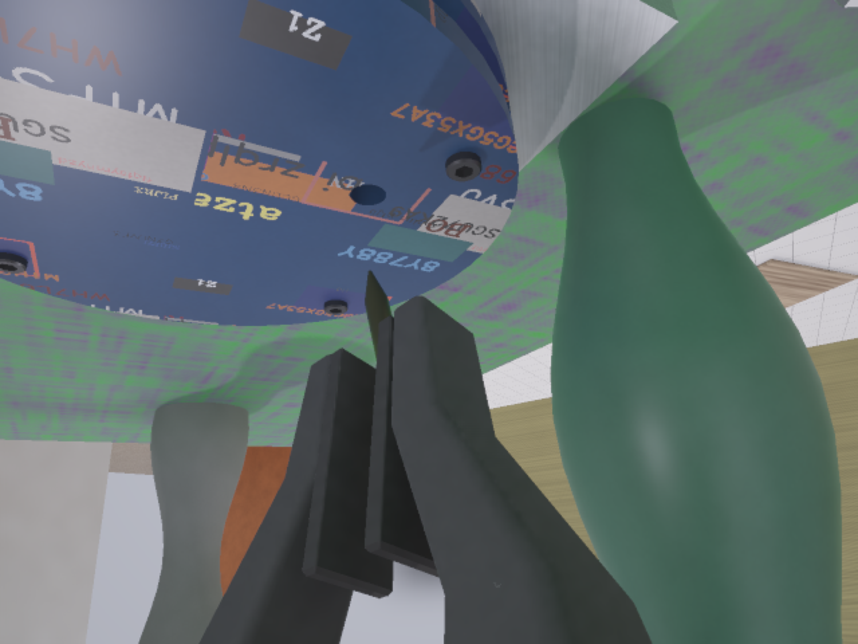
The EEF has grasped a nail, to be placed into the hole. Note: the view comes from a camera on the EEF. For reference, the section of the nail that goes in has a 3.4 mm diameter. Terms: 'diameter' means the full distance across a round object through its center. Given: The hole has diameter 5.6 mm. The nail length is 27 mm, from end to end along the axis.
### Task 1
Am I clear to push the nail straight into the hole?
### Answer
No. Tilt the nail's back end 9° to the left and 7° away from the viewer, pivoting on its tip. Then slide it straight in.
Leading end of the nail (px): (369, 271)
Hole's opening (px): (368, 195)
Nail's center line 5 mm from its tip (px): (376, 300)
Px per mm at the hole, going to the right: 6.6
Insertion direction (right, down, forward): [-0.07, -0.93, 0.37]
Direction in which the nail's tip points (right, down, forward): [-0.23, -0.86, 0.46]
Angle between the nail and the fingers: 19°
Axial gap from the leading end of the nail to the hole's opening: 12.9 mm
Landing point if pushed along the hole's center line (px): (367, 195)
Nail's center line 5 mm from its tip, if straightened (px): (370, 302)
